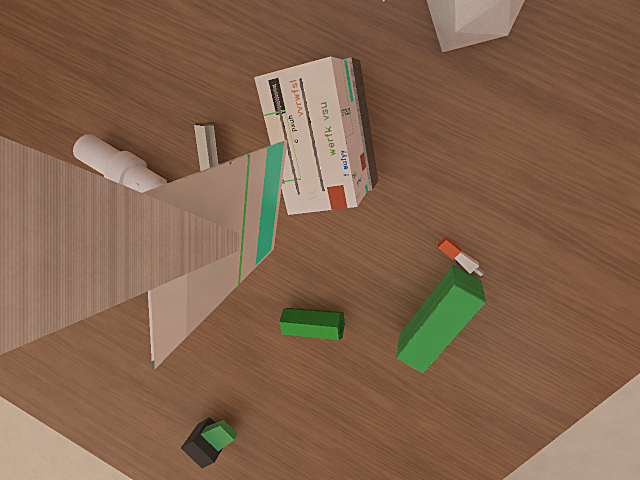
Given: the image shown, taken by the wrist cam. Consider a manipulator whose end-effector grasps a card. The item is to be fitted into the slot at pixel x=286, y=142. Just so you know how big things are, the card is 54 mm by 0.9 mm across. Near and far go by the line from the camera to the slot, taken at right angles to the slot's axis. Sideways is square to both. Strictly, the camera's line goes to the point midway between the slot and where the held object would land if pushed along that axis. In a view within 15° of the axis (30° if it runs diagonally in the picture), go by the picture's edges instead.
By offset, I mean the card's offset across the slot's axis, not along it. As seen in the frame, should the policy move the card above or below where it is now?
Above
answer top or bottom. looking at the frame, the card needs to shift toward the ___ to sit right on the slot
top
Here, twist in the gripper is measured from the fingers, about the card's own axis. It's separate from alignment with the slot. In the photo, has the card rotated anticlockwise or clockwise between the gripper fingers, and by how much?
It has rotated 17° clockwise between the fingers.
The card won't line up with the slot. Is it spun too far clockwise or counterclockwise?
It's spun 22° too far clockwise.
